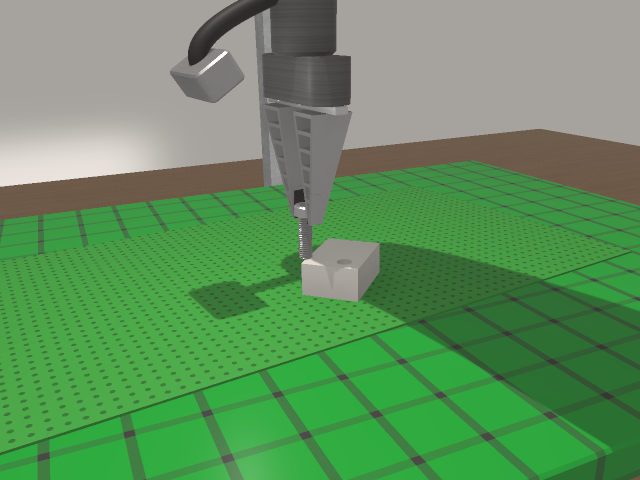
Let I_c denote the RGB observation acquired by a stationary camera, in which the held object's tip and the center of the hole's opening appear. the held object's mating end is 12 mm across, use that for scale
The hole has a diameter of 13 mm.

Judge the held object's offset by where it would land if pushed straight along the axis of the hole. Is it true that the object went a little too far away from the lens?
Yes
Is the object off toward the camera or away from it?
away
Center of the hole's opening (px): (344, 261)
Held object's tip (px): (305, 257)
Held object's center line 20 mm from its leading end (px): (305, 235)
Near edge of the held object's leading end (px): (305, 259)
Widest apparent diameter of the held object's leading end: 13 px
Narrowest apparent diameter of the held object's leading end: 5 px
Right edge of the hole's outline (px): (351, 261)
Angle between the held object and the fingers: 0°
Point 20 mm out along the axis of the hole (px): (344, 239)
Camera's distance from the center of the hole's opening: 50.7 cm
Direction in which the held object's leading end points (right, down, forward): [0.01, 0.94, 0.34]
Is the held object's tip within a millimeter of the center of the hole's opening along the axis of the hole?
Yes
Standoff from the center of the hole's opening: 0.3 mm
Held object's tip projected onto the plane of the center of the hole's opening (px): (305, 257)
